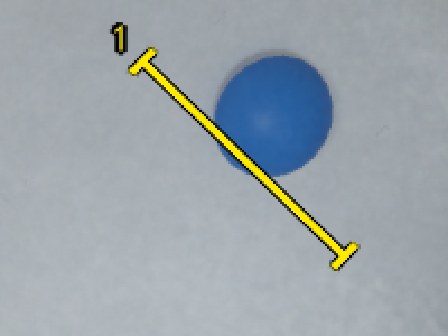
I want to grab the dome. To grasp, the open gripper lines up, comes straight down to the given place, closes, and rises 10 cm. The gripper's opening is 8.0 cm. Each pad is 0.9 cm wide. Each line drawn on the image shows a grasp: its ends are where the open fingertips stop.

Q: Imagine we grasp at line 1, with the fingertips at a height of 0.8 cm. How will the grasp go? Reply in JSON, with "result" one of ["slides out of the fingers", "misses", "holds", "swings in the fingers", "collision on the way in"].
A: {"result": "slides out of the fingers"}
